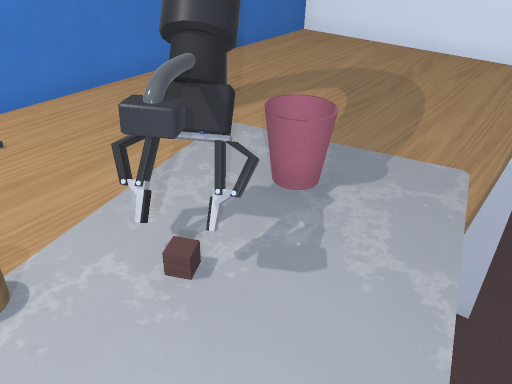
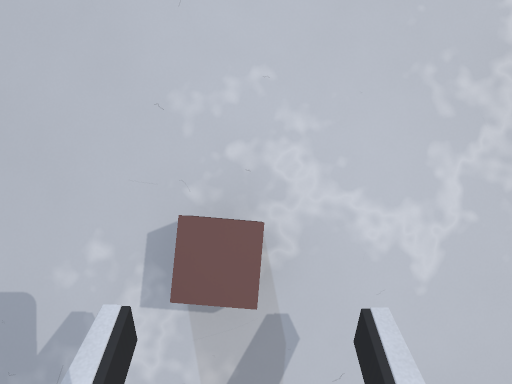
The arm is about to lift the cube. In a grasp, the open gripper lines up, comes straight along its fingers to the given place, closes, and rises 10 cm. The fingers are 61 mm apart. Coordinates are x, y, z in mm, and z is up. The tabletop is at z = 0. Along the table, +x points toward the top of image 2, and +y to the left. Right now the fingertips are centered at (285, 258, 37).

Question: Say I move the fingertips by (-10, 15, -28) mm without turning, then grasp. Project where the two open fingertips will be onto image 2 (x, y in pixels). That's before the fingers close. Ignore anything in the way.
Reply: (115, 328) and (291, 330)

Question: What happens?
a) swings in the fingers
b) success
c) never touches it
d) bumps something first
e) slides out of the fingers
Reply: c

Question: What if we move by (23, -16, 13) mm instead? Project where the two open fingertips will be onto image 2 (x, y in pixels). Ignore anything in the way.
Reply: (187, 240) and (433, 243)

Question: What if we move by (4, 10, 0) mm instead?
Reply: (97, 306) and (320, 309)
